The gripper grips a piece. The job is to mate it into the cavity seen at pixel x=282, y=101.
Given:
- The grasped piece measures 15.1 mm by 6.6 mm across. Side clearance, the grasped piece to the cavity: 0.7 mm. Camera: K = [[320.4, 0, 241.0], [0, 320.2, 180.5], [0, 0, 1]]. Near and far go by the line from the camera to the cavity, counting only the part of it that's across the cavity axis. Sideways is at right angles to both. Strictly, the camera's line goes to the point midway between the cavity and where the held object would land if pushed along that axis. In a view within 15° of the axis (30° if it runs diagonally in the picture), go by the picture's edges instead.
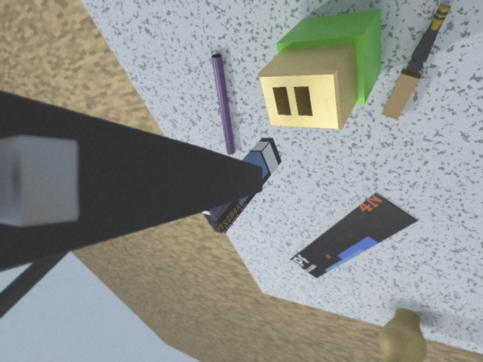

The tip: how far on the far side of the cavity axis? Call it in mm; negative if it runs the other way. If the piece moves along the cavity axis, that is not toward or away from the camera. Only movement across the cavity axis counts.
+12.6

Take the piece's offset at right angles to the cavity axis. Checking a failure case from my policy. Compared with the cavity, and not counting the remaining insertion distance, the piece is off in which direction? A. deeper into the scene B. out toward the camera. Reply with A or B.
A

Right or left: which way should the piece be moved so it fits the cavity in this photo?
left

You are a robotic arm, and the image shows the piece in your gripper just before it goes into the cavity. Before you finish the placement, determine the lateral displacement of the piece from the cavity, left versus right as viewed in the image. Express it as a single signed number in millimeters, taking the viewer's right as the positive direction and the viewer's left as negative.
+11.3 mm

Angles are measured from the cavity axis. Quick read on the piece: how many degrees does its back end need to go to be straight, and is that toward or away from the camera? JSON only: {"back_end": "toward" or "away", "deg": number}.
{"back_end": "toward", "deg": 3}

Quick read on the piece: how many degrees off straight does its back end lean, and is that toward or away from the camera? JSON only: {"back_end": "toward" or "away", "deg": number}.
{"back_end": "away", "deg": 3}

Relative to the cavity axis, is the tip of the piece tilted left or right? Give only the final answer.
Right

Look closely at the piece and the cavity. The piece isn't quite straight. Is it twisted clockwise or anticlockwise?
anticlockwise

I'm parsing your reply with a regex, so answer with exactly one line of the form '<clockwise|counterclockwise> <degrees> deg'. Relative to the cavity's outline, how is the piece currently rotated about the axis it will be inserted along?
counterclockwise 8 deg

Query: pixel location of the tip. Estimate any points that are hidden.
(273, 148)

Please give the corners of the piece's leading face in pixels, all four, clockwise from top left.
(265, 138), (272, 138), (280, 158), (273, 158)

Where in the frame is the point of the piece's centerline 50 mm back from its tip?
(217, 214)

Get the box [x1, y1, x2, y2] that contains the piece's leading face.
[265, 138, 280, 158]

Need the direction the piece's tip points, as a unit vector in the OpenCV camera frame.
[0.54, -0.64, 0.55]

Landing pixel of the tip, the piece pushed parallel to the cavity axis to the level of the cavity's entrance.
(287, 128)

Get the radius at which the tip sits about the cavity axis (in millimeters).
16.9 mm
